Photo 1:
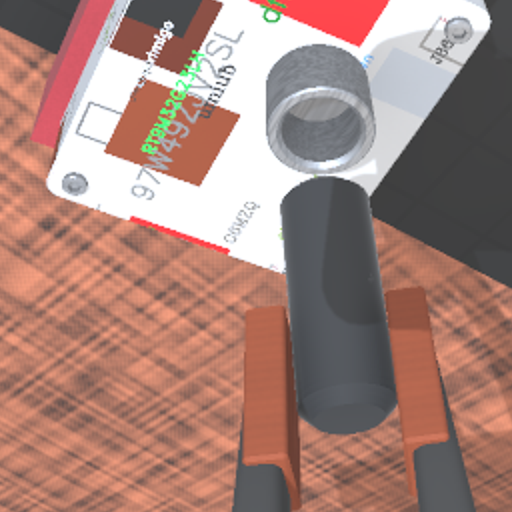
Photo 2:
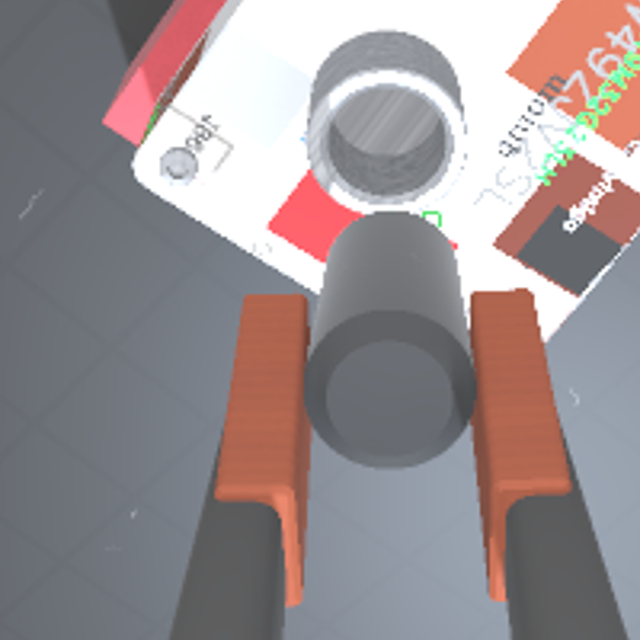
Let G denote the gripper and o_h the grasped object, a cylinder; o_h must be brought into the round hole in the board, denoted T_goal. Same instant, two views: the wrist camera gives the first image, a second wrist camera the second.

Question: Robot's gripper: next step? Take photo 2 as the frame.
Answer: Tilt the cylinder's tail end 12 degrees to the far side, pivoting on its tip. Move the cylinder 5 mm to the near side. Then guide it straight in.
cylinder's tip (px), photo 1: (323, 195)
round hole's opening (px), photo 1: (321, 133)
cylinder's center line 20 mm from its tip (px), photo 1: (336, 303)
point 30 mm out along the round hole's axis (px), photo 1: (331, 250)
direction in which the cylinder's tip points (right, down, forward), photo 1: [-0.06, -0.80, 0.60]
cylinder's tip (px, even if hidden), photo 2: (391, 269)
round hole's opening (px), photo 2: (387, 145)
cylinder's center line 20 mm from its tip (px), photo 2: (390, 327)
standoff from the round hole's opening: 22 mm
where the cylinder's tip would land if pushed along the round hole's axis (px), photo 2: (389, 182)
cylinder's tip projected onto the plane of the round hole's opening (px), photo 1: (316, 112)

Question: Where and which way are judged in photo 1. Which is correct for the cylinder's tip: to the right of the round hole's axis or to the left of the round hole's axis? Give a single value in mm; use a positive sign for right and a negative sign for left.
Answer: -1
